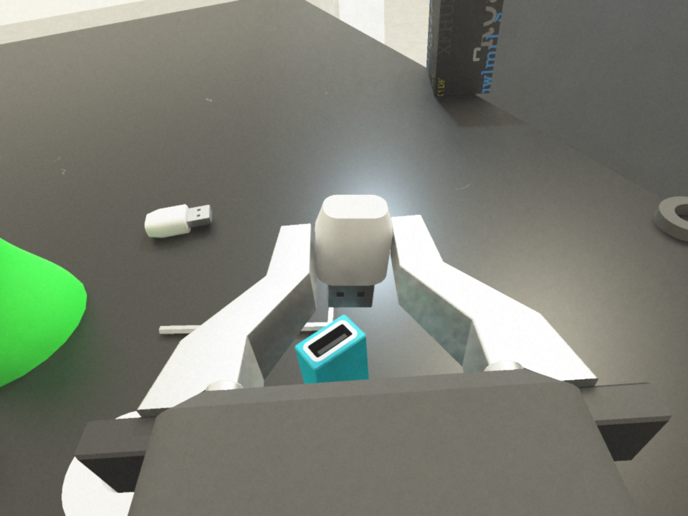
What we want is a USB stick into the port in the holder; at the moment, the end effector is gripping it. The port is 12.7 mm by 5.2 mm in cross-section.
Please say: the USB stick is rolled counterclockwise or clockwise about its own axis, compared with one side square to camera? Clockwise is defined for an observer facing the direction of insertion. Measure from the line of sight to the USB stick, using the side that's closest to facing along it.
counterclockwise
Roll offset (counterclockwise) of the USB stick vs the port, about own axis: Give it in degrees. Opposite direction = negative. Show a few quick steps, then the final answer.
Across its lower end, its midline runs from (327, 301) to (371, 301)
Matched to the port, that would run from (331, 311) to (366, 291)
So it's rolled about 35° clockwise
Answer: -35
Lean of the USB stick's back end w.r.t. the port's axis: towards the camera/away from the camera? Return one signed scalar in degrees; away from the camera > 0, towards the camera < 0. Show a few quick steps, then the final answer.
Lower end at (349, 301)
30 mm back along its center line: (354, 215)
If it were straight, that would be at (339, 212)
The difference has a component of 4.5 px towards the camera
At about 2.73 px/mm, that's 4.5 / 2.73 = 1.6 mm
Its back end leans asin(1.6 / 30) = 3° that way, so its lower end points away from the camera
Answer: -3
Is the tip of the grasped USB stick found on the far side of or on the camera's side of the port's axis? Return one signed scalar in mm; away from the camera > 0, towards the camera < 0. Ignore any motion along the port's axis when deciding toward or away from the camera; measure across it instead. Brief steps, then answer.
Lower end at (349, 301), port at (330, 340)
Gap along the axis ≈ 11.6 mm
Pushed straight in, it lands at (352, 328)
Its miss has a component of 9.1 px away from the camera
Scale that way ≈ 2.82 px/mm
Offset = 9.1 / 2.82 = 3.2 mm
Answer: 3.2
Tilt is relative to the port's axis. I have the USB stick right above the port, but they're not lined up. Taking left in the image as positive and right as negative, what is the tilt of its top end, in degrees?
-6°
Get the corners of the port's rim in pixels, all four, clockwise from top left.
(306, 346), (342, 323), (353, 334), (317, 358)
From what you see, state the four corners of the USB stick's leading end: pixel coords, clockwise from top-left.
(327, 295), (370, 294), (372, 307), (327, 308)
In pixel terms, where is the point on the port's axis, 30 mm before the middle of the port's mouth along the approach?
(317, 263)
